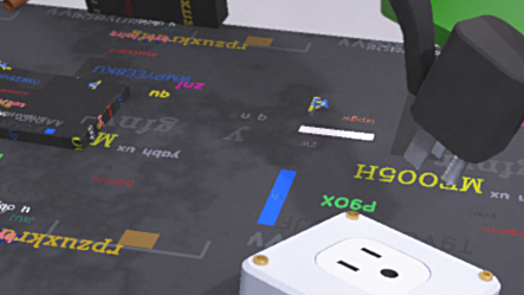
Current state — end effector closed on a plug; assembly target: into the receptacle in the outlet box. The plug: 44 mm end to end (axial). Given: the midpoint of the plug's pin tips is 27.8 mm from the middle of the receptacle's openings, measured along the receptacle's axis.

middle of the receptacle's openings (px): (373, 265)
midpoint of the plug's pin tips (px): (434, 168)
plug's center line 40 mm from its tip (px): (501, 58)
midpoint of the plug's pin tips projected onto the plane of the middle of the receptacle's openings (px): (416, 248)

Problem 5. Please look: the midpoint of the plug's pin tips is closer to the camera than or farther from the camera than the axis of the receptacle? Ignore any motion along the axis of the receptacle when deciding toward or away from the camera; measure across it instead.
farther

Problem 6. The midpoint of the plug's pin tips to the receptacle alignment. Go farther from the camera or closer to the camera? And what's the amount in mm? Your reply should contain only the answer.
closer, 17.7 mm

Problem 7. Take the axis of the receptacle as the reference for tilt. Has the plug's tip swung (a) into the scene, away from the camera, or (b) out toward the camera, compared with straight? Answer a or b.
a

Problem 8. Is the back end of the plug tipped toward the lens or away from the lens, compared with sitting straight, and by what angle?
Toward the lens, 11°
